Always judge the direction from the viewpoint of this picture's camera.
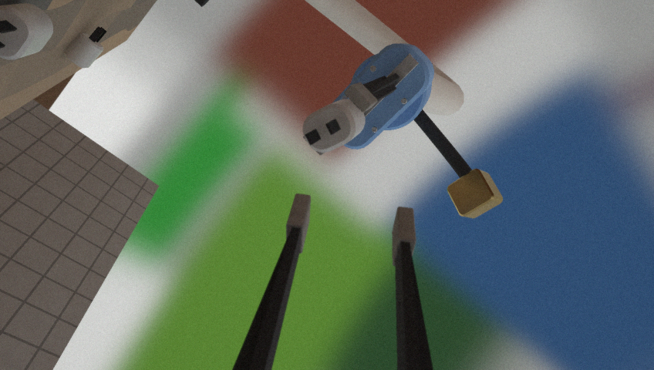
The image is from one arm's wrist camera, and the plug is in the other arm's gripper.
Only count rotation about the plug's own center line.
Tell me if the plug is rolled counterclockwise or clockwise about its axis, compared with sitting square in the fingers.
Clockwise
